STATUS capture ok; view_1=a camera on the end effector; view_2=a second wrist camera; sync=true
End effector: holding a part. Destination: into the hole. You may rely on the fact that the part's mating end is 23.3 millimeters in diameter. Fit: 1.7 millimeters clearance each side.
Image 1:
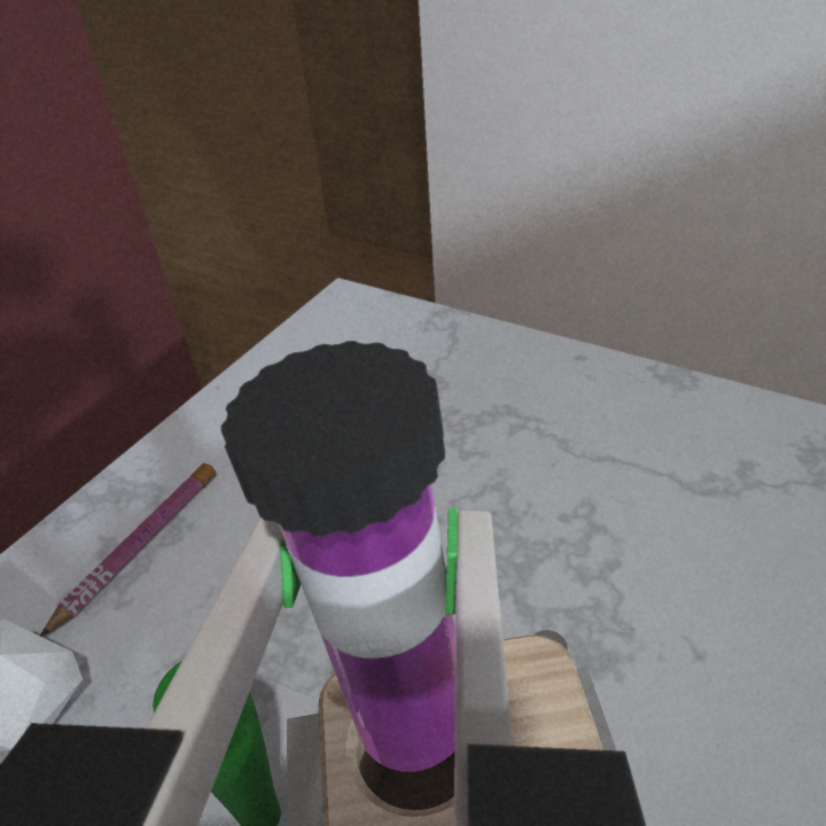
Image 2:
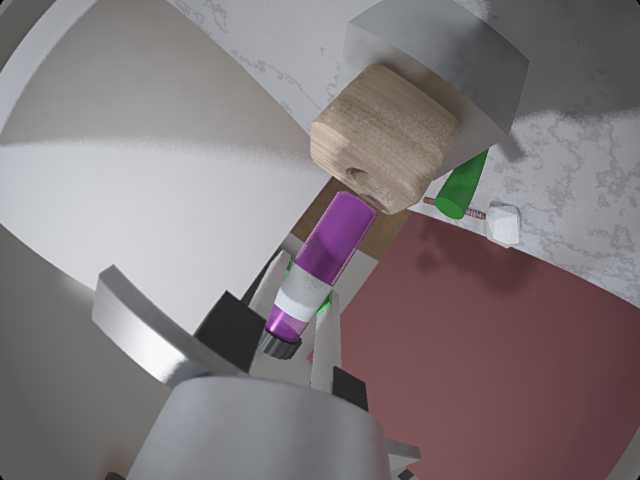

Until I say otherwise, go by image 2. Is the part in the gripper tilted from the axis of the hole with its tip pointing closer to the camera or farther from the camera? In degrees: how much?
Closer, 1°
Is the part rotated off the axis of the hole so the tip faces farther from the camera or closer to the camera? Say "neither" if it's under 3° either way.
neither
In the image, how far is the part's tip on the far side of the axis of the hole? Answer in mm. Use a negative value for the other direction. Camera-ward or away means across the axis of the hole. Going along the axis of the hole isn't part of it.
0
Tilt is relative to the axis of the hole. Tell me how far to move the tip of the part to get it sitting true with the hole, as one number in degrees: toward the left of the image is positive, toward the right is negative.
-4°
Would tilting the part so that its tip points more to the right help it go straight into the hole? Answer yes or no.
yes
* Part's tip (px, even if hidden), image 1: [413, 716]
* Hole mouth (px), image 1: [416, 741]
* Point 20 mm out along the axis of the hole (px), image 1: [410, 694]
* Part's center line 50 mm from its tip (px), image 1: [372, 566]
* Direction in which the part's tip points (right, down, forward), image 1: [0.12, 0.75, 0.65]
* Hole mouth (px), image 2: [369, 187]
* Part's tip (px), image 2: [358, 203]
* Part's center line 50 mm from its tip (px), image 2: [304, 287]
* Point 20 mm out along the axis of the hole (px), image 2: [347, 218]
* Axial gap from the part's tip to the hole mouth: 11 mm
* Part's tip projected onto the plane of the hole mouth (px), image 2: [369, 187]
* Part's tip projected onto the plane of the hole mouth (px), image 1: [416, 740]
